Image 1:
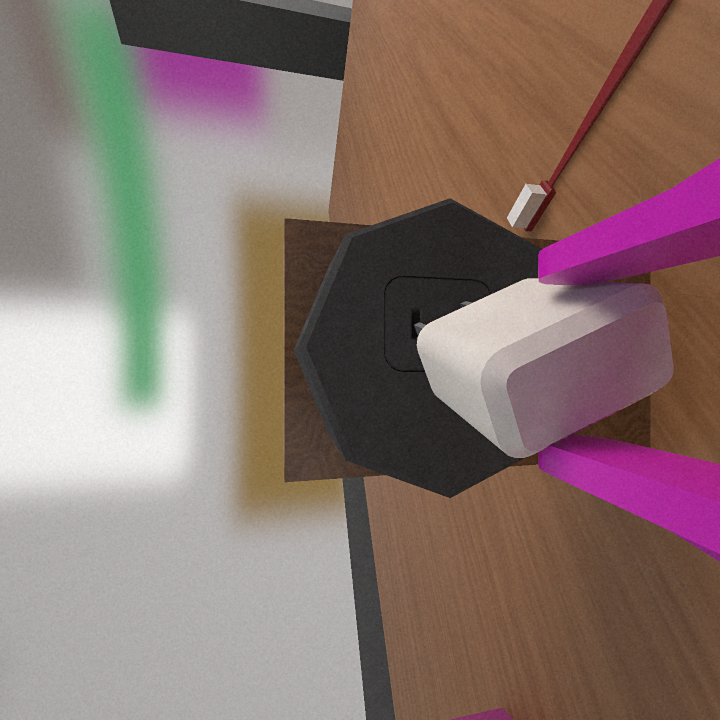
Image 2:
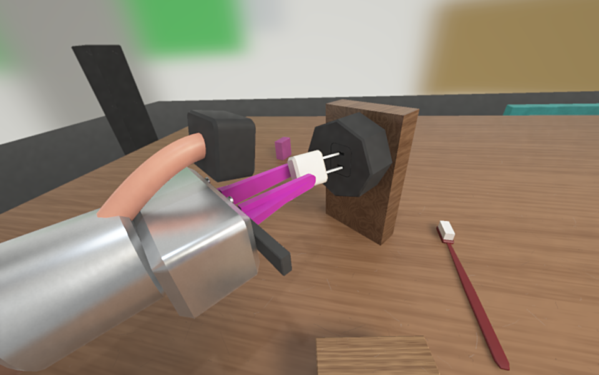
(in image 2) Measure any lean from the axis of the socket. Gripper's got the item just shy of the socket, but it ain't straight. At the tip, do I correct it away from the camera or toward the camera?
Away
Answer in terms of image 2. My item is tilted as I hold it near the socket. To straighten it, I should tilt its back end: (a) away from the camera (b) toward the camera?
b
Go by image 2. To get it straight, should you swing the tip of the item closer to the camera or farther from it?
farther
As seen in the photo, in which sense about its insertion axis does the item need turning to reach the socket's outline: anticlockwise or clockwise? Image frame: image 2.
clockwise
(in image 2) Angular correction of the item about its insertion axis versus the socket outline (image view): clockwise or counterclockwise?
clockwise
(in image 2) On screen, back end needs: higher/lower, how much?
Lower, 8°
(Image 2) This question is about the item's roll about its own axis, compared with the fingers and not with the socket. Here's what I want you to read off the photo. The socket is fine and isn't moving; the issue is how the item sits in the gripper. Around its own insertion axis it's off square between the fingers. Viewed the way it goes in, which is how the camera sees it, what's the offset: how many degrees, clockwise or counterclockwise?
25 degrees counterclockwise
